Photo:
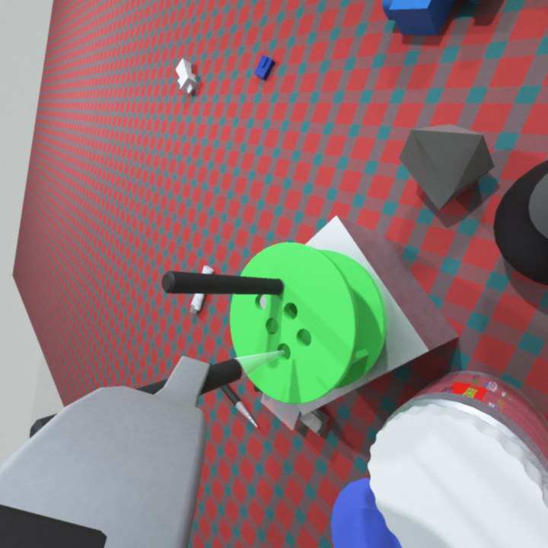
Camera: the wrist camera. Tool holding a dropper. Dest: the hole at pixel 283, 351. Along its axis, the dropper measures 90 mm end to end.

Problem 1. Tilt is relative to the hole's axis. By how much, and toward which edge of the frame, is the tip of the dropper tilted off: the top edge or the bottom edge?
5° toward the top edge

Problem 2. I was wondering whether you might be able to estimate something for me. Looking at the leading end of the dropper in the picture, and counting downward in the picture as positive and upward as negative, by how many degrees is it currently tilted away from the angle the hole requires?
-5°

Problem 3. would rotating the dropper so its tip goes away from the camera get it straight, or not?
no

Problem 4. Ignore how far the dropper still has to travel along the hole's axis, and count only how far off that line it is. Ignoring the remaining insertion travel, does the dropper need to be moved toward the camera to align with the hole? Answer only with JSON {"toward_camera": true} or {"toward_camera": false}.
{"toward_camera": false}

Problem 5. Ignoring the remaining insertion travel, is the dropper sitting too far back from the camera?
No.

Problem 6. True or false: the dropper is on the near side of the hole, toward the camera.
True
